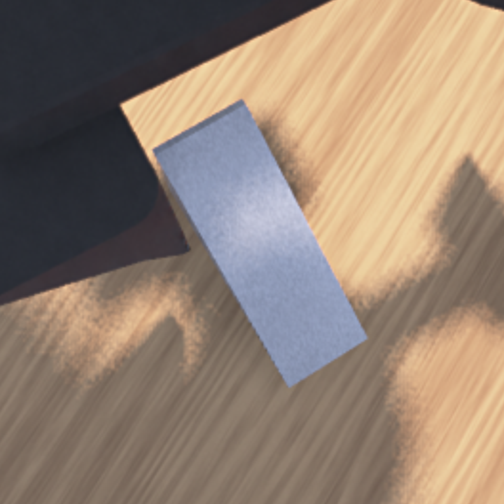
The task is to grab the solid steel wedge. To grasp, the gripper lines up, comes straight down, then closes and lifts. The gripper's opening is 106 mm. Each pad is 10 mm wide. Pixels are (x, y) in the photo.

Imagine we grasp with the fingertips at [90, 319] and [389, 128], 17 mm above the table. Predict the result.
It's held firmly, and lifts cleanly.
